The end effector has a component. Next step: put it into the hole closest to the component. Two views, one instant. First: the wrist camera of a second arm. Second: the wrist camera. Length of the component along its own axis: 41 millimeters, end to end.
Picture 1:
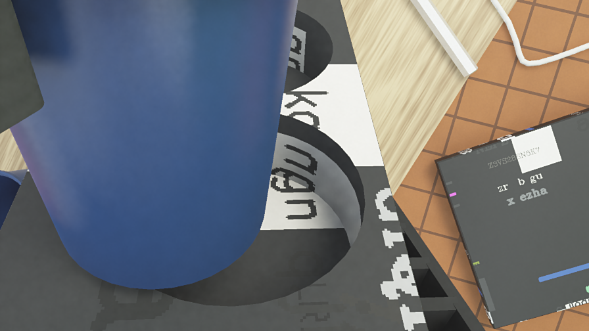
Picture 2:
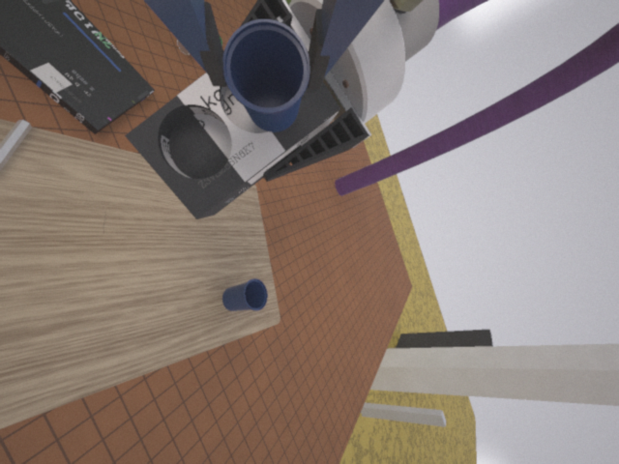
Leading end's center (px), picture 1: (165, 202)
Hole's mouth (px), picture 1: (237, 189)
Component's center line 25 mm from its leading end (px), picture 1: (146, 45)
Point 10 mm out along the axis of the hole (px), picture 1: (233, 141)
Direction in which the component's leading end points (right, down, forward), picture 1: [-0.10, 0.72, 0.68]
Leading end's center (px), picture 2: (273, 105)
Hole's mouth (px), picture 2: (255, 95)
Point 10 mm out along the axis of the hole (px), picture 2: (254, 88)
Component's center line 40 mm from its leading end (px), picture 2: (267, 67)
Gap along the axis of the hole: 2.2 mm
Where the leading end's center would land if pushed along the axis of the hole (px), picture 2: (273, 106)
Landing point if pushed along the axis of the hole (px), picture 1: (168, 212)
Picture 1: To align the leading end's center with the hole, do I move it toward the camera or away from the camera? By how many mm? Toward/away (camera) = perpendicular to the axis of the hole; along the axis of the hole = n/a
Away, 2.5 mm
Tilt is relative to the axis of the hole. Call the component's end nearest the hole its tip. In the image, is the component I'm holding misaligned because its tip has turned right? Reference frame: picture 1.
No
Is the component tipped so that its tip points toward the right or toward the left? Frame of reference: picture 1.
Its tip points toward the left.
